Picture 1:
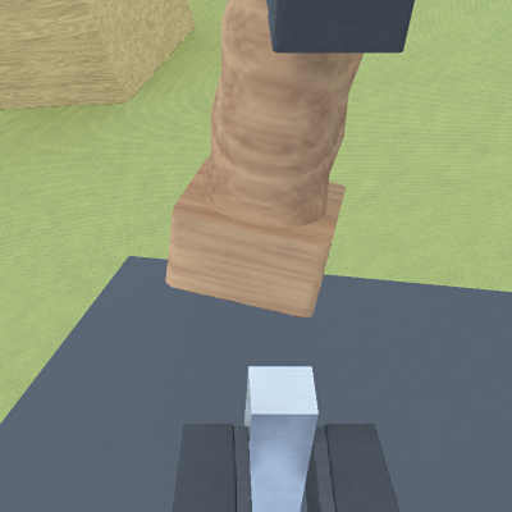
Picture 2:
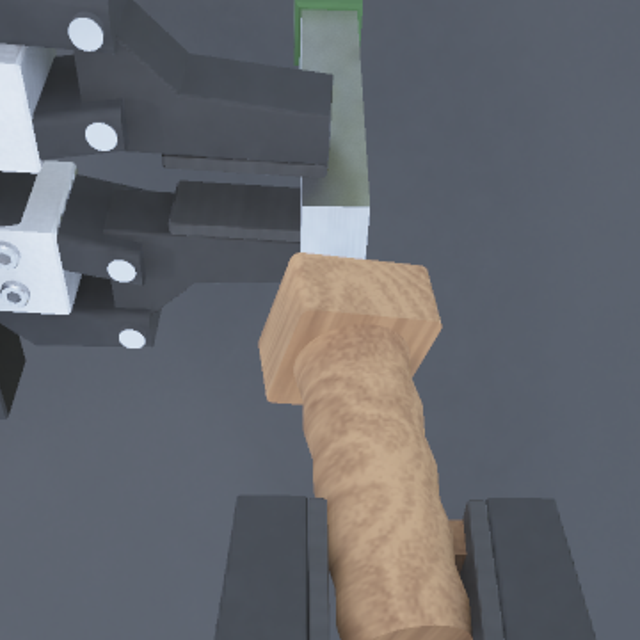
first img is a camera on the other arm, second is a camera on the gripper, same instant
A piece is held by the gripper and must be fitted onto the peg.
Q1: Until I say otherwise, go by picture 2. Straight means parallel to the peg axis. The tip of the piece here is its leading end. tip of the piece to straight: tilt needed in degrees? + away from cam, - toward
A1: +7°

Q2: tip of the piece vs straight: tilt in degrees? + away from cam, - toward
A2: -7°

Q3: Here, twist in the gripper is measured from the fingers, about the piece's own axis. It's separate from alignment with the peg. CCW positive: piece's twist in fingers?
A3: -15°

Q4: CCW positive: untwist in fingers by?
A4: +15°

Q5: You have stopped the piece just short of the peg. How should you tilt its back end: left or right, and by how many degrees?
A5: Left, 7°

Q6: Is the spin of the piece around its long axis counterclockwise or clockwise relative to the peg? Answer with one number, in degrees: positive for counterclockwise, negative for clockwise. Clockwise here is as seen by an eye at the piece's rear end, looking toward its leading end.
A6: -15

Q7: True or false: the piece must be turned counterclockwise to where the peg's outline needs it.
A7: True

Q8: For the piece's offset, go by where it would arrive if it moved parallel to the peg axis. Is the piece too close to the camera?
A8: Yes.

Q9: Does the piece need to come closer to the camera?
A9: No.

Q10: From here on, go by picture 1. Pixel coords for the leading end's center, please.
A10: x=251, y=268

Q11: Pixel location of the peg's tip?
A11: x=282, y=389

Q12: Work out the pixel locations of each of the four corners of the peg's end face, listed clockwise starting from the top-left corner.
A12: x=248, y=366, x=311, y=366, x=318, y=413, x=251, y=413

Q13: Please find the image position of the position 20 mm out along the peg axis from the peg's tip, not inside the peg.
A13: x=296, y=283

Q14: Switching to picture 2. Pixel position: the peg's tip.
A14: x=334, y=234

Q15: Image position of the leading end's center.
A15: x=340, y=306

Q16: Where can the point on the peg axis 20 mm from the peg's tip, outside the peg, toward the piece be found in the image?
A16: x=337, y=328

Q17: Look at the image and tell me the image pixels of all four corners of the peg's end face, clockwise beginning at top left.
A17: x=302, y=205, x=370, y=207, x=365, y=260, x=300, y=259

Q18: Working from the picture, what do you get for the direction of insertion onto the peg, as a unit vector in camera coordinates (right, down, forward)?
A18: [-0.01, -0.81, 0.58]

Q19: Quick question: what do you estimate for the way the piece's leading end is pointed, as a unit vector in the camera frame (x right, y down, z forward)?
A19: [-0.14, -0.87, 0.48]

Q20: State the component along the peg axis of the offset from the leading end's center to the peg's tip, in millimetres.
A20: 22 mm

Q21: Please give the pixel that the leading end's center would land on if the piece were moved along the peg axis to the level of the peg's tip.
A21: x=336, y=199

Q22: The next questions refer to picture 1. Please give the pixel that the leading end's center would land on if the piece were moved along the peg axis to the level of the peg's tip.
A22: x=242, y=389

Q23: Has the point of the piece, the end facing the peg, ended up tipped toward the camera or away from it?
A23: Toward the camera

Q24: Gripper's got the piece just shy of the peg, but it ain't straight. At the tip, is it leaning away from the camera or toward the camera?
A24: Toward
